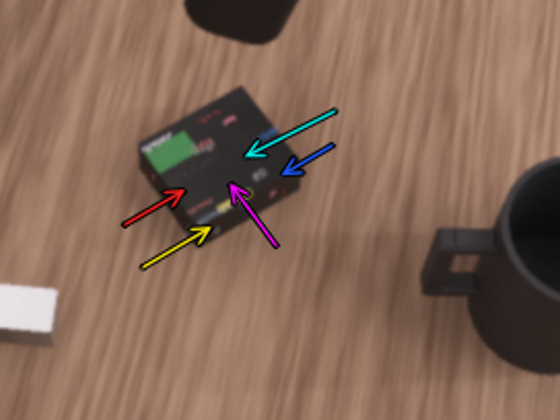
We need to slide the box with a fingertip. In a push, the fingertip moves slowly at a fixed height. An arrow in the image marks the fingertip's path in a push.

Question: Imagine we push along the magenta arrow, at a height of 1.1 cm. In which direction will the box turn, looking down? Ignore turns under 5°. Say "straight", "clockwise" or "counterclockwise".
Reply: straight
